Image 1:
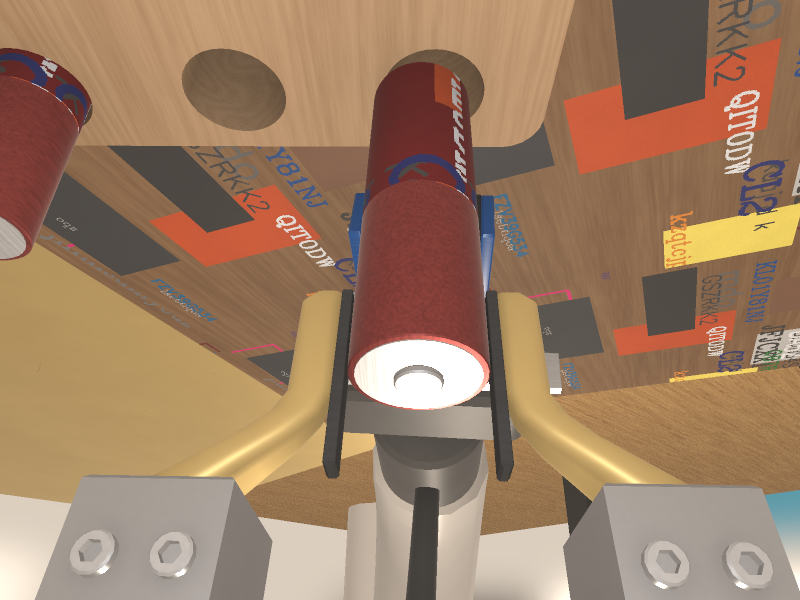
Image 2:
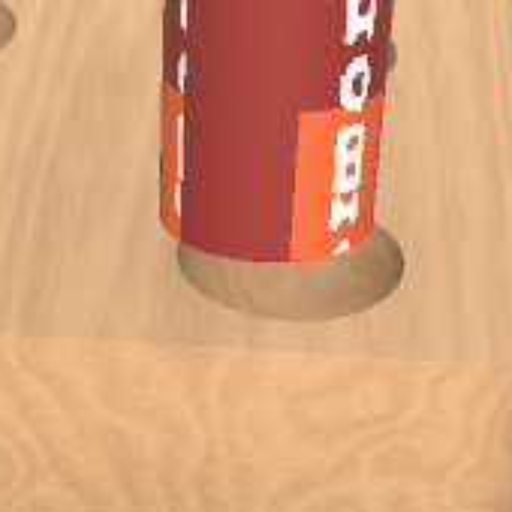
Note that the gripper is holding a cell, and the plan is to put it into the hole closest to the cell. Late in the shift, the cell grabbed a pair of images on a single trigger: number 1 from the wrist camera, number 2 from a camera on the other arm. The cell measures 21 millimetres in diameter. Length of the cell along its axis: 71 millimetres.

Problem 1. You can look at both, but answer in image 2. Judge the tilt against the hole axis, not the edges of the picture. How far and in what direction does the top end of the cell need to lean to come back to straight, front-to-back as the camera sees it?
8° toward the camera

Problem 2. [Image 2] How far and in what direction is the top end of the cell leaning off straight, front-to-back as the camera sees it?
8° away from the camera

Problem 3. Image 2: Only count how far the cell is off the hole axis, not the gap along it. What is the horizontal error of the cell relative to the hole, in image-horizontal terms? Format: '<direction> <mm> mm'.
left 2.7 mm
